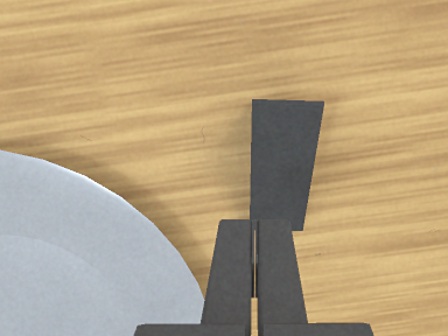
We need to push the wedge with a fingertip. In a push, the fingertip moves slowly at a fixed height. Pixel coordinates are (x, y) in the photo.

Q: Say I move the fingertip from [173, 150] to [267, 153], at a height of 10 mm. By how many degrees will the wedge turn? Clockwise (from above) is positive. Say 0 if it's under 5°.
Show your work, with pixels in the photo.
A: In the photo, it goes mostly right.
The center of mass is at [281, 153].
The push's line passes through the center of mass.
Pushing right, through the center of mass, slides it with almost no turn.
Answer: 0
